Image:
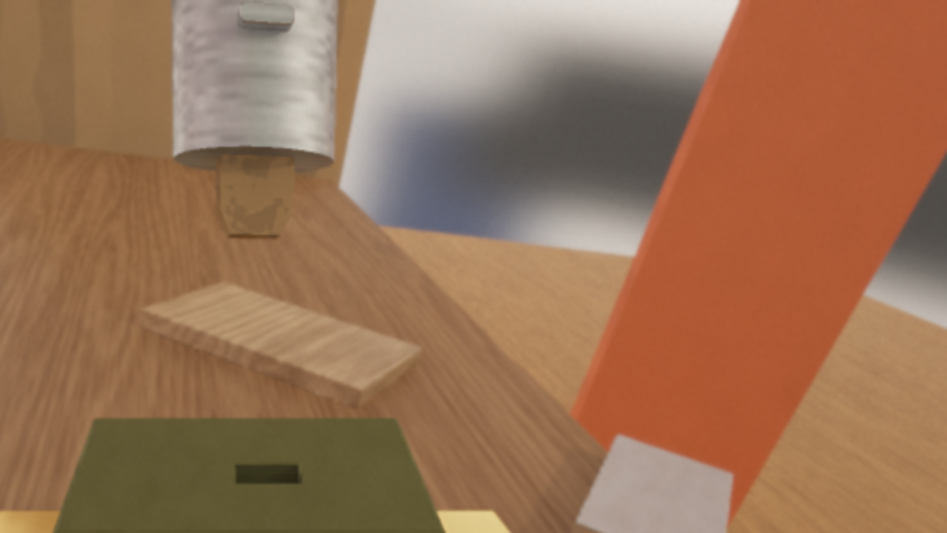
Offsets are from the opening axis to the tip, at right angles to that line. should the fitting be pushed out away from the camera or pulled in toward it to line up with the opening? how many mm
pushed out away from the camera, 3.1 mm

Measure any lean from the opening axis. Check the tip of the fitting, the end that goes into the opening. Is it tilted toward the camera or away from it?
Toward the camera

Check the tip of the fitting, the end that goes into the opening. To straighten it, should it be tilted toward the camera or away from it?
Away from it

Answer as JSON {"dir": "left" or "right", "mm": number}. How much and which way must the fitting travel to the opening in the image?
{"dir": "right", "mm": 2.1}

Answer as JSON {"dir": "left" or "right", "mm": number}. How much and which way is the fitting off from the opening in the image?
{"dir": "left", "mm": 2.1}

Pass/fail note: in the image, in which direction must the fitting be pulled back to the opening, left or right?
Right
